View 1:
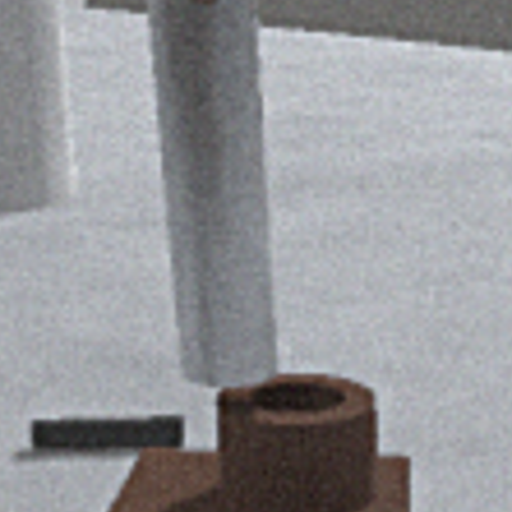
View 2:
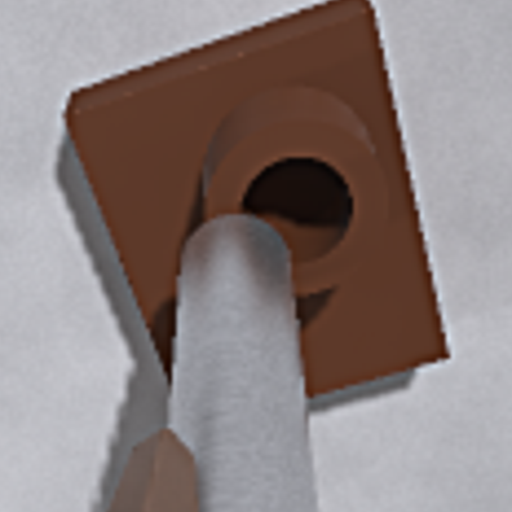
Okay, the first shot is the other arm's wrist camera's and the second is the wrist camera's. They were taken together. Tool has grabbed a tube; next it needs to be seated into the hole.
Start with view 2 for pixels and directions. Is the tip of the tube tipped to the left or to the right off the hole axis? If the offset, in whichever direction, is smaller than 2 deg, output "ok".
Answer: ok

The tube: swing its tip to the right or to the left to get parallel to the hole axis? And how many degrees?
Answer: 1 deg left

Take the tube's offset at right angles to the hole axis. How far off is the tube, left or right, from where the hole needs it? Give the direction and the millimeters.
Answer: 11.1 mm left

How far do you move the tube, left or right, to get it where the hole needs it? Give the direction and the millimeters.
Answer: 11.1 mm right

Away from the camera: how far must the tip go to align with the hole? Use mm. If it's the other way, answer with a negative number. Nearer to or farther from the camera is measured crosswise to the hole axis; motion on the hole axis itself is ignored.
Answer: -5.1

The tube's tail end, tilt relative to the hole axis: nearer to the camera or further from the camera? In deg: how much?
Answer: 1 deg further
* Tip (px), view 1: [230, 371]
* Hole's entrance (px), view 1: [296, 397]
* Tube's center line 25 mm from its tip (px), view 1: [219, 234]
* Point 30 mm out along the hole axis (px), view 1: [292, 236]
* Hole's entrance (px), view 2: [296, 212]
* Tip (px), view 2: [235, 266]
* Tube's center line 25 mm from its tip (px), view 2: [236, 340]
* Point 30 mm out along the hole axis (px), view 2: [313, 291]
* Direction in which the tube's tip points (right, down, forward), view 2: [0.03, -0.61, 0.79]
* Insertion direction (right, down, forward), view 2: [0.01, -0.60, 0.80]
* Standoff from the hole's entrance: 5.7 mm
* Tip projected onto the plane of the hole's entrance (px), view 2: [234, 252]
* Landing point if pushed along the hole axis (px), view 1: [231, 401]

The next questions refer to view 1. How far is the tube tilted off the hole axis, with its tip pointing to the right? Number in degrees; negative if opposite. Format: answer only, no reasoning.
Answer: 2

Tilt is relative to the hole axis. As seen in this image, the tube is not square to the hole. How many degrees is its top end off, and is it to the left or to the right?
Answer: 2 degrees, to the left
